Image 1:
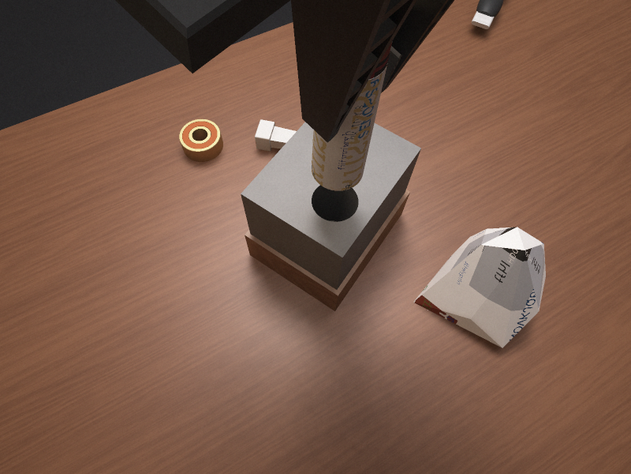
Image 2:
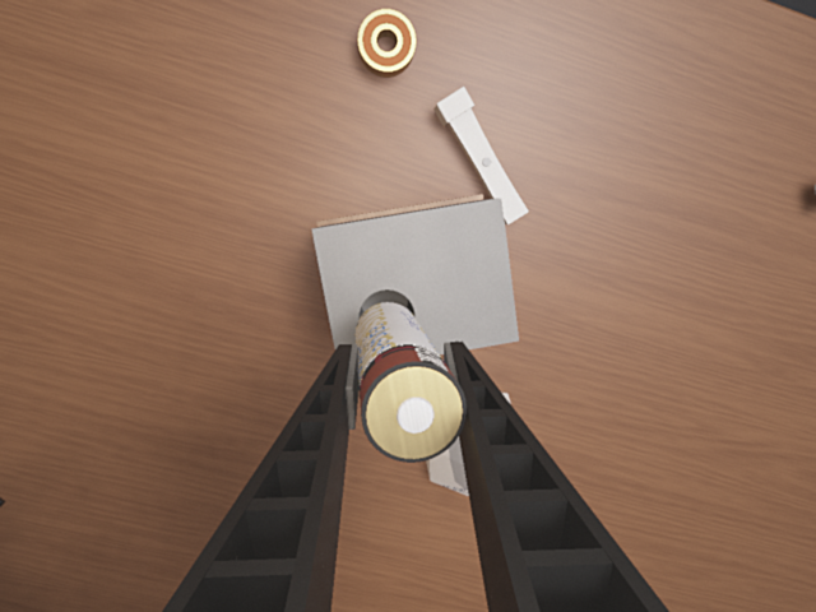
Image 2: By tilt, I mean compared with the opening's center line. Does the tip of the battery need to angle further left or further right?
Further right
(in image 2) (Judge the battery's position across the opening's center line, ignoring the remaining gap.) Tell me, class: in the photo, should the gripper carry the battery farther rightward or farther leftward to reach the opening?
It should carry it farther rightward.
